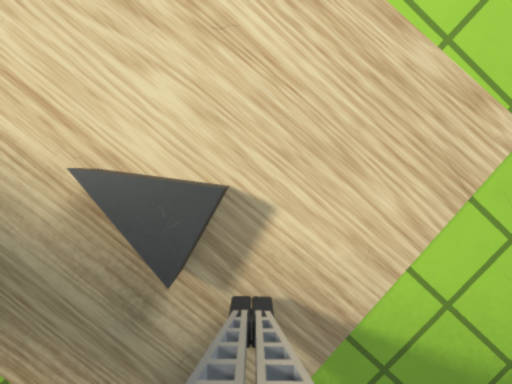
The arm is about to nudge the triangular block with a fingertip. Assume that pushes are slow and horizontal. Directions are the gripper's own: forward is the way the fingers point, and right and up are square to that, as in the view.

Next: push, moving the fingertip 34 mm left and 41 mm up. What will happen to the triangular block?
It slides along with almost no turn.

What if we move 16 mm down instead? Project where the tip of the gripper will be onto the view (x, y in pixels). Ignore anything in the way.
(251, 336)

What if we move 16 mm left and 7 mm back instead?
(219, 314)
